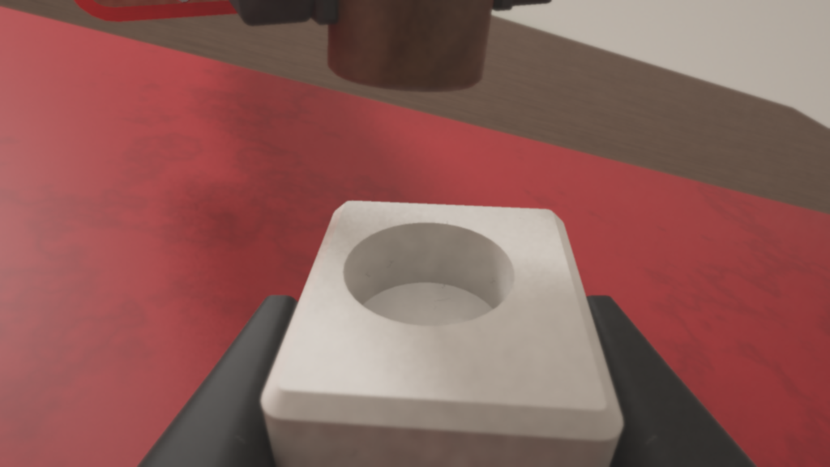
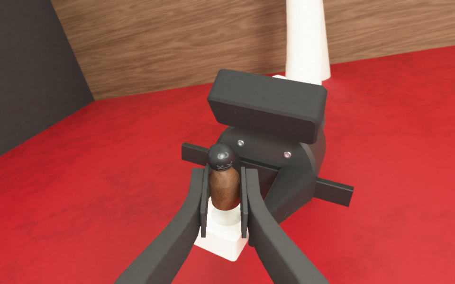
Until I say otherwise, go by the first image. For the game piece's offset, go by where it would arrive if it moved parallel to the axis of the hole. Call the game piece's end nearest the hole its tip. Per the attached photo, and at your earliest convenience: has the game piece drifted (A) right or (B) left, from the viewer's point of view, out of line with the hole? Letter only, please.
B

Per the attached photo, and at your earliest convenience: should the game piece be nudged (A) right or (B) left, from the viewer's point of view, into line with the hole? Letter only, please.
A

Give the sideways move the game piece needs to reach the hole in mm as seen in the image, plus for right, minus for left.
+2.4 mm

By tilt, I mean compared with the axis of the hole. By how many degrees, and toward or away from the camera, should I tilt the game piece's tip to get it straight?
5 degrees, away from the camera.

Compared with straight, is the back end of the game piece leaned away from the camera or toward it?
Away from the camera

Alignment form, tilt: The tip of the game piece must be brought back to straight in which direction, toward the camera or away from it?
The tip must be brought back 5° away from the camera.

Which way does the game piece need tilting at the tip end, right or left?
Right

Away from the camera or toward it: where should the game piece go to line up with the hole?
Toward it

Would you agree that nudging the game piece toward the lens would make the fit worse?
No

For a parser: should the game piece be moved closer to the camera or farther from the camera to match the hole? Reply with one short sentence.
It should be moved closer to the camera.
